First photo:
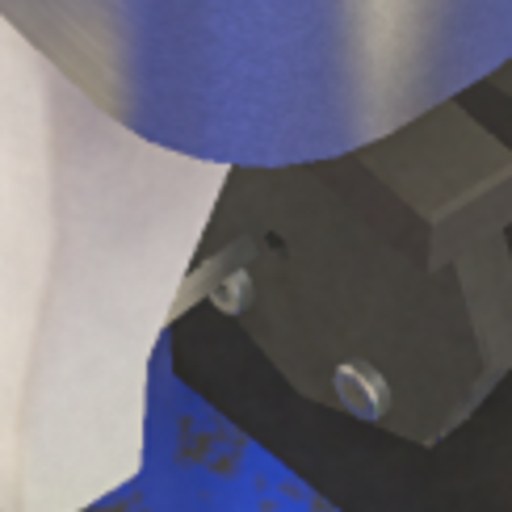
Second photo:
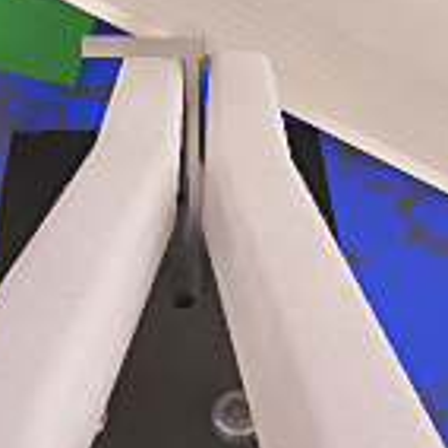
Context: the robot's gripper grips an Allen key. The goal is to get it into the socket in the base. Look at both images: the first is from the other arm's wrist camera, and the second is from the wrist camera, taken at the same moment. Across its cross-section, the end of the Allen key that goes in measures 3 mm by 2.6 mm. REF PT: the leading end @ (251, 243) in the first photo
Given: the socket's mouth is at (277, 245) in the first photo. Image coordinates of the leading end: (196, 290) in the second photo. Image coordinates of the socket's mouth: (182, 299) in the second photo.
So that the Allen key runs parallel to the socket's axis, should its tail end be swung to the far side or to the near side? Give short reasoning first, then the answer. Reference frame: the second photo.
Leading end at (196, 290)
30 mm back along its center line: (193, 114)
If it were straight, that would be at (190, 125)
The difference has a component of 11.8 px to the far side
At about 4.92 px/mm, that's 11.8 / 4.92 = 2.4 mm
Its tail end leans asin(2.4 / 30) = 5° that way, so its leading end points to the near side
Answer: Near side
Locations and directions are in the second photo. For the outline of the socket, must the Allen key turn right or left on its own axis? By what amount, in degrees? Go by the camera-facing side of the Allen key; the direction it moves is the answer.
Can't tell exactly from this view: somewhere between 18 degrees left and 27 degrees right. I'd look again from closer, or from another side.
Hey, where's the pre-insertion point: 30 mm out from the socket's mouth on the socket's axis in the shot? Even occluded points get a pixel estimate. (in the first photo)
(49, 406)
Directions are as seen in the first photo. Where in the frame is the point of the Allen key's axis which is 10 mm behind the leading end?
(177, 299)
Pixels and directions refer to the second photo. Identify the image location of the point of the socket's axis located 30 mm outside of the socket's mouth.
(175, 135)
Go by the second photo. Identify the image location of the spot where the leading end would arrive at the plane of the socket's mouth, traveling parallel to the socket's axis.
(196, 298)
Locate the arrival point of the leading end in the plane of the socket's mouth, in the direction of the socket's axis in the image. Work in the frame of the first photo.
(263, 235)
